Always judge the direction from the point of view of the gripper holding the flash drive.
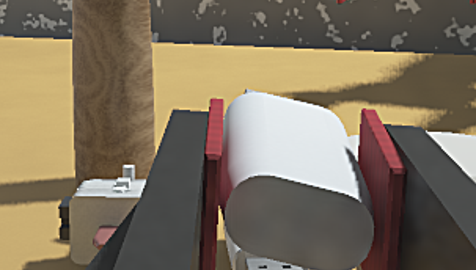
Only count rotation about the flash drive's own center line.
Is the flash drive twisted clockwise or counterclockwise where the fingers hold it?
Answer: Clockwise
